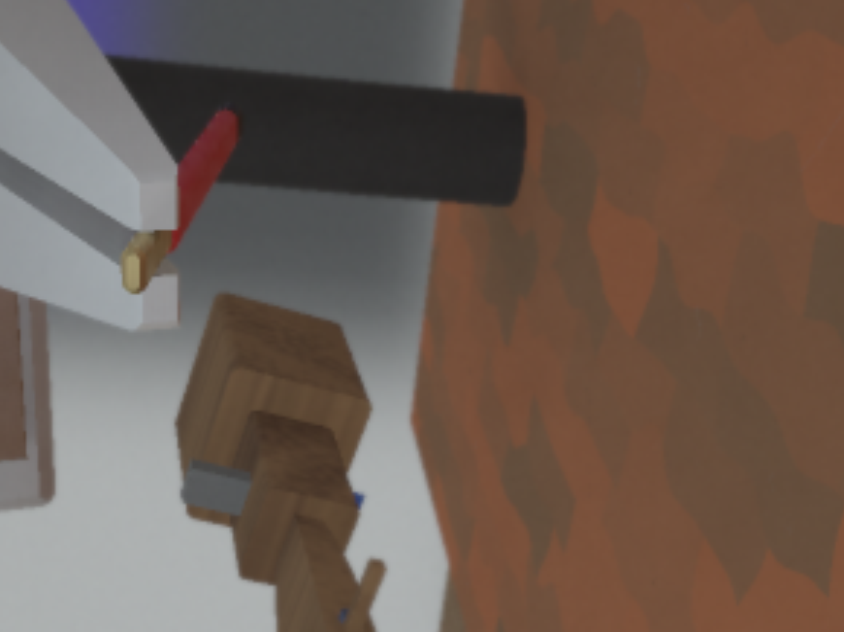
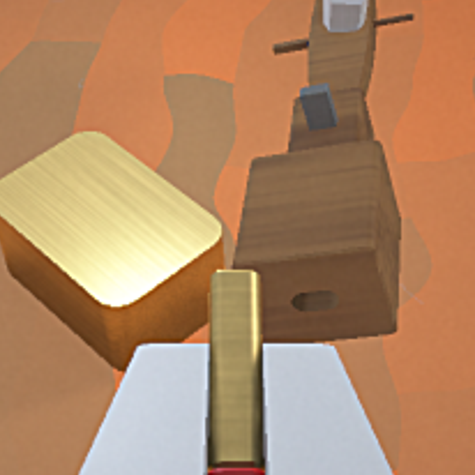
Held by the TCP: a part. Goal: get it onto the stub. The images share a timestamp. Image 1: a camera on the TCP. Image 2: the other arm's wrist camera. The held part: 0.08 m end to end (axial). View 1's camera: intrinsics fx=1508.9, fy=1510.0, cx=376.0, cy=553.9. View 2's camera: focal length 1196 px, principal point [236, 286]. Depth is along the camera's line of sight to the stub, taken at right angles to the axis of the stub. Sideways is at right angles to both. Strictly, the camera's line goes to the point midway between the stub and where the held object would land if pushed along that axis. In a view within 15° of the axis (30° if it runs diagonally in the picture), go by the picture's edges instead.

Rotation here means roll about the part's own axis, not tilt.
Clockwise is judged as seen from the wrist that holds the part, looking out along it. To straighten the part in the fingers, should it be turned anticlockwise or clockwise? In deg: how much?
17.7° anticlockwise
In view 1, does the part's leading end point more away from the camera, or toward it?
Away
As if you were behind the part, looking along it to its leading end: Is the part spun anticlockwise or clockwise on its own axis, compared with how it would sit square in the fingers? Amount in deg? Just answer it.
17.7° clockwise
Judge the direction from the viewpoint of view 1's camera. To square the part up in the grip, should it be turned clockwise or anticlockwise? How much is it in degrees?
17.7° anticlockwise
